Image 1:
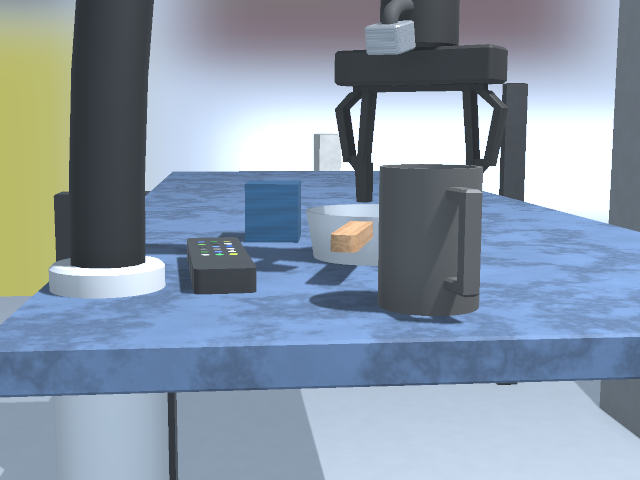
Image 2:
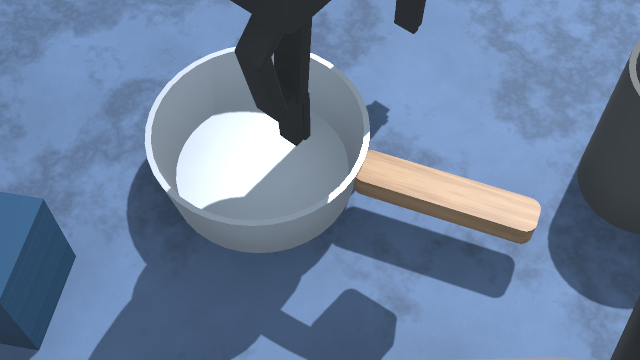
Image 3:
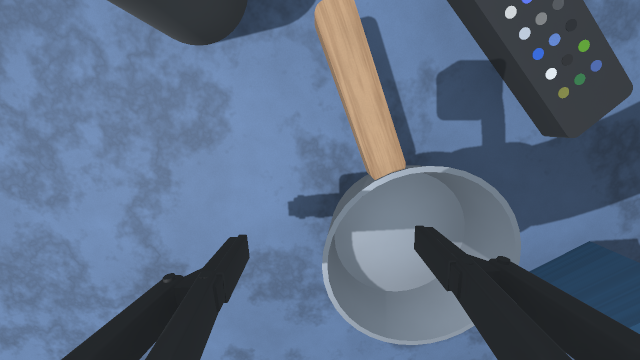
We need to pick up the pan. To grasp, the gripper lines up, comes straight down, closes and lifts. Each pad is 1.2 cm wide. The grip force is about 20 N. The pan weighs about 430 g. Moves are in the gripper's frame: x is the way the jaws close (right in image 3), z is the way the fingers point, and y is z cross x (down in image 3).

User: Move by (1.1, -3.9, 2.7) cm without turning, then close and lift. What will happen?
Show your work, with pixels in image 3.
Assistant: Open fingertips: (269, 171) and (416, 163)
Their height above the table: 2.9 cm
Way in: a finger hits the pan at (435, 166).
Answer: A finger hits the pan on the way in.

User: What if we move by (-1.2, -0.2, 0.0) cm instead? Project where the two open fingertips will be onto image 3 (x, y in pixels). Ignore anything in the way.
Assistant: (227, 244) and (393, 235)

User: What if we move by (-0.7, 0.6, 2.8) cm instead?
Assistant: (250, 234) and (388, 227)
